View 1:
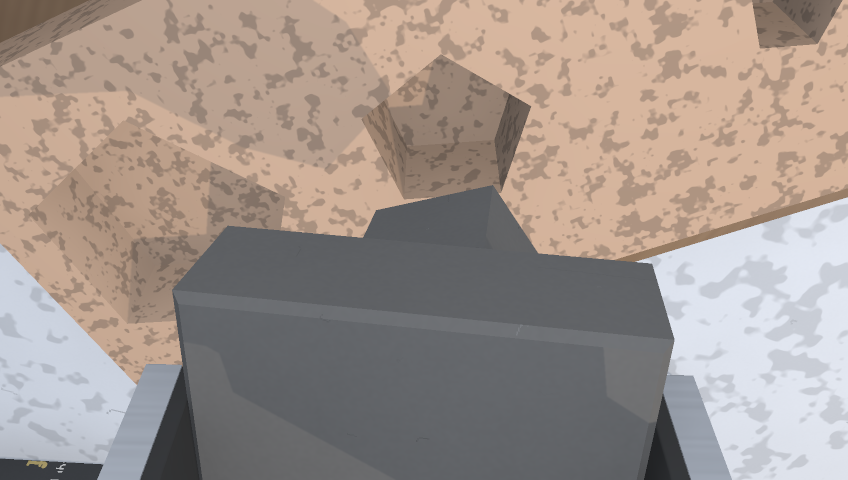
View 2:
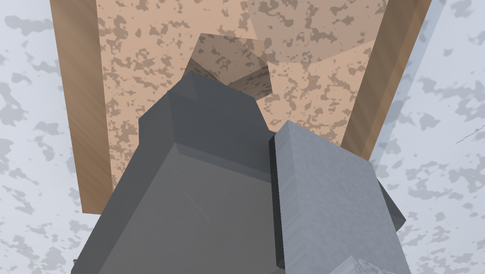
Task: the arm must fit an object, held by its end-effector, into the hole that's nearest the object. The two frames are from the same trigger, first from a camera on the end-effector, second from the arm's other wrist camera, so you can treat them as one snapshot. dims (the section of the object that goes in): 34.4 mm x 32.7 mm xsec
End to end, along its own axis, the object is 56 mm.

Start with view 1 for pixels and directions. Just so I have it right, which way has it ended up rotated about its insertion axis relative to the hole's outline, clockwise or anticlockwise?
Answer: Clockwise

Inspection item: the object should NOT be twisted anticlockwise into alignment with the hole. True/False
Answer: False

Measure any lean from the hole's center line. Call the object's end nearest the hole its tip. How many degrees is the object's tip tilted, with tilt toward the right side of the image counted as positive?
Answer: 7°

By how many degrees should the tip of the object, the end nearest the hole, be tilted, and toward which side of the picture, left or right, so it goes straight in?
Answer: 7° to the left

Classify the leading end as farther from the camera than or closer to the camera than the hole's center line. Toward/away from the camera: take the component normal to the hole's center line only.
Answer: Farther

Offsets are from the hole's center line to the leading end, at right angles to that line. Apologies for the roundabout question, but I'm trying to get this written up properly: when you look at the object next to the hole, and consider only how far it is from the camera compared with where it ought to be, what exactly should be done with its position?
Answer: Move it closer to the camera

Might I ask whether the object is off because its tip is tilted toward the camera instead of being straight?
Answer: No

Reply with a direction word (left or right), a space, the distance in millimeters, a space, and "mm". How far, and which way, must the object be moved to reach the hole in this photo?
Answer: left 1 mm

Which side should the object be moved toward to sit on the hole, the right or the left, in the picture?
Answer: left

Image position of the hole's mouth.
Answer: (447, 137)

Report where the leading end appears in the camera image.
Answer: (455, 270)

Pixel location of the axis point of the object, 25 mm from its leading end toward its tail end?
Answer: (439, 349)

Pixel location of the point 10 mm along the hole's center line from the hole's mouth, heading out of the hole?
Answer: (448, 161)

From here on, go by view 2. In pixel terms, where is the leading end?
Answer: (200, 123)

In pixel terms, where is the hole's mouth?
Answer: (228, 74)

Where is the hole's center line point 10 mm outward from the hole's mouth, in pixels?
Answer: (226, 88)

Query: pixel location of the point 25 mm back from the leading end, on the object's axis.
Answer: (212, 177)

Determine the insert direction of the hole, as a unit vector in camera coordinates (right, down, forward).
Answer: [0.01, -0.60, 0.80]

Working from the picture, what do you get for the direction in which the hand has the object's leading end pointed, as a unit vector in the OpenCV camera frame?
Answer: [-0.21, -0.58, 0.79]

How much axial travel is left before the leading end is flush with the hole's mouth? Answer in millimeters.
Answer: 36 mm

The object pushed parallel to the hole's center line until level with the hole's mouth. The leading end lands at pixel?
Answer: (208, 67)

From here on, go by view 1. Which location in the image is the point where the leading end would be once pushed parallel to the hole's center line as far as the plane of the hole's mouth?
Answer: (451, 167)
